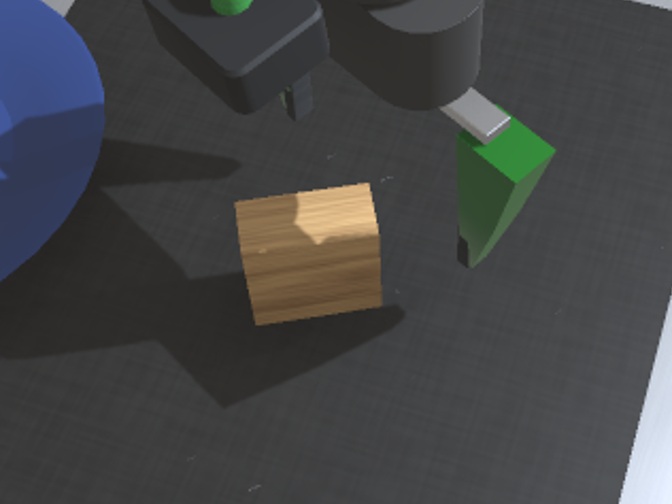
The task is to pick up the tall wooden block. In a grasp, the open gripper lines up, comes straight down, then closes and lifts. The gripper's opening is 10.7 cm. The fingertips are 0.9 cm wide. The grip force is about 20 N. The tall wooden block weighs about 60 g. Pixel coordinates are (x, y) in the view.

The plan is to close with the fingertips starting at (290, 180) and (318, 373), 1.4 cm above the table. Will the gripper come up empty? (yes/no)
no
